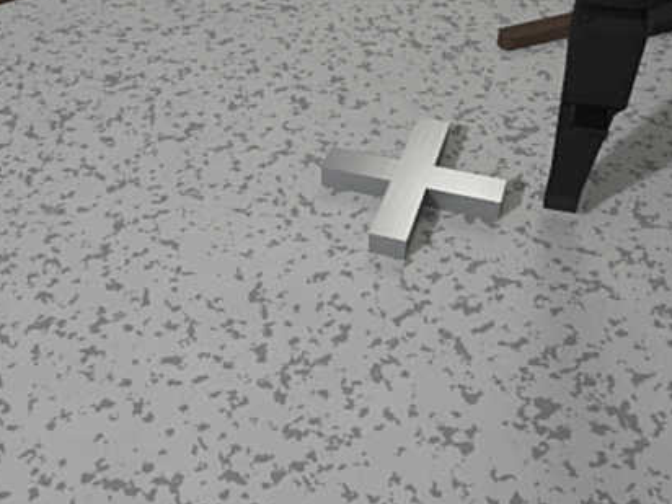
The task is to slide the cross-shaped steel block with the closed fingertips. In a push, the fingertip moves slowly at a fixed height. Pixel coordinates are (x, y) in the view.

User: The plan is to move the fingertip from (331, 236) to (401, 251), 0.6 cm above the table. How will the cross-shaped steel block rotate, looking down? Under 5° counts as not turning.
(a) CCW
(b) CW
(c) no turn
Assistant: a

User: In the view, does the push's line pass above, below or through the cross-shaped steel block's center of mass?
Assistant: Below it

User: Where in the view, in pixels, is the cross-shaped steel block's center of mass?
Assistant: (411, 182)

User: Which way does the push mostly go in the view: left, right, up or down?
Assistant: right
